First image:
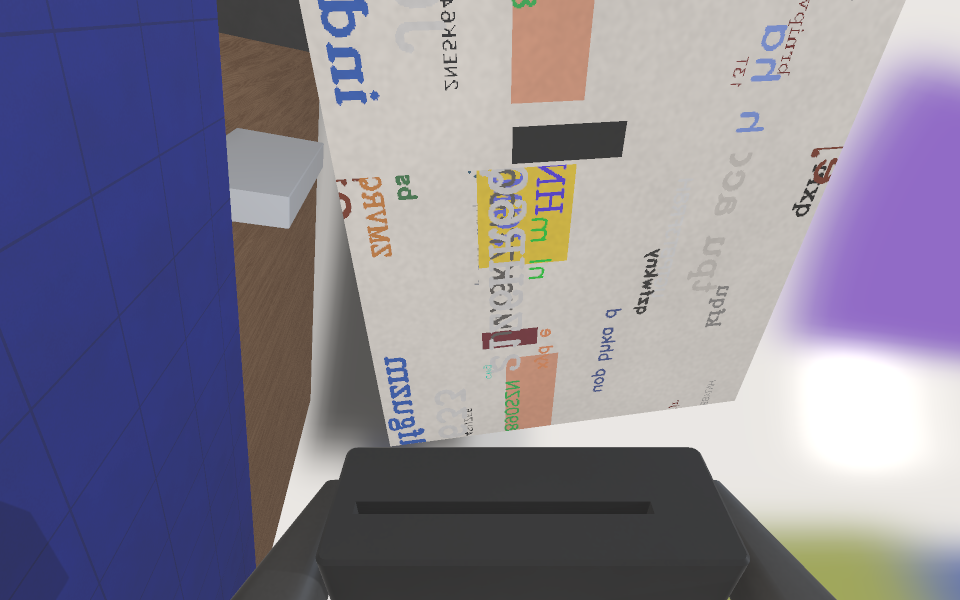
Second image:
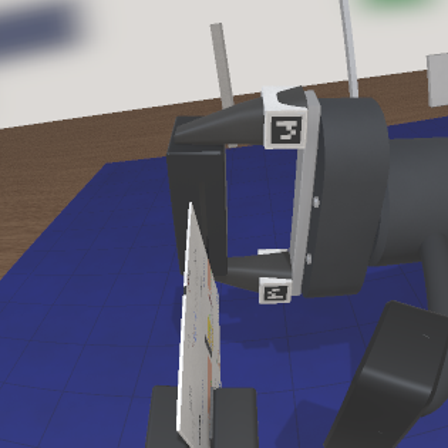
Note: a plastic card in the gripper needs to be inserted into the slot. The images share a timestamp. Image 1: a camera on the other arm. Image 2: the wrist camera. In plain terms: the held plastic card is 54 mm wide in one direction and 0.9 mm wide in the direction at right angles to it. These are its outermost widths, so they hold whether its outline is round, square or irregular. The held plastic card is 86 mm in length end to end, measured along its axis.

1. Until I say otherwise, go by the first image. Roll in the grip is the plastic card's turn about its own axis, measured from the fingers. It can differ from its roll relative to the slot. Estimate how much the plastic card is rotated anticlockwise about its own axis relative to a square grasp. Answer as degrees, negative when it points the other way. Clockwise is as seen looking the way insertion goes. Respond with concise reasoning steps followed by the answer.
Across its leading end, its midline runs from (400, 443) to (724, 400)
Square in the fingers, that would run from (402, 420) to (738, 422)
So it's rolled about 10° anticlockwise
Answer: 10
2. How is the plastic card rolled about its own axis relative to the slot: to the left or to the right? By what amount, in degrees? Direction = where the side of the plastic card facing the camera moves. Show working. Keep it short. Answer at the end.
Across its leading end, its midline runs from (400, 443) to (724, 400)
Matched to the slot, that would run from (402, 422) to (737, 419)
So it's rolled about 9° to the right
Answer: 9 degrees right
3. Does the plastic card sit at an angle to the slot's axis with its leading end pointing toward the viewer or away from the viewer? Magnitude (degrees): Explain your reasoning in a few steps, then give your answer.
Leading end at (569, 421)
50 mm back along its center line: (619, 55)
If it were straight, that would be at (622, 53)
The difference has a component of 2.4 px toward the viewer
At about 1.38 px/mm, that's 2.4 / 1.38 = 1.7 mm
Its back end leans asin(1.7 / 50) = 2° that way, so its leading end points away from the viewer
Answer: 2 degrees away
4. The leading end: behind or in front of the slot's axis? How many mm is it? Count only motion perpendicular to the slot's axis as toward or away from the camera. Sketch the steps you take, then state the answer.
The first image: leading end at (569, 421), slot at (503, 507)
The second image: leading end at (205, 253), slot at (204, 230)
Let g be the gap along the axis, d the offset away from the first image's camera, and s the offset to the right in the first image
s ≈ 9.6 mm
In the first image it looks 12.6 mm out along the axis: 0.54 g + 0.84 d - 0.08 s = 12.6
In the second image it looks 9.4 mm out along the axis: 0.66 g - 0.04 d - 0.75 s = 9.4
Solving: g = 25.1 mm, d = -0.2 mm
Answer: 0.2 mm in front
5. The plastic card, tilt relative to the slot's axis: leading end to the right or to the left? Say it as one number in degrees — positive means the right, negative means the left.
0
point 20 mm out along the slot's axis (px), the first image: (506, 435)
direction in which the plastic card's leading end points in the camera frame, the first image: [0.01, 0.82, 0.57]
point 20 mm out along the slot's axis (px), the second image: (202, 260)
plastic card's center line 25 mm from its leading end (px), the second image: (204, 300)
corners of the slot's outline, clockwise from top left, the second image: (198, 181), (204, 181), (210, 270), (205, 270)
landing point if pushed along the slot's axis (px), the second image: (207, 214)
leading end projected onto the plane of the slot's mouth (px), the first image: (555, 517)
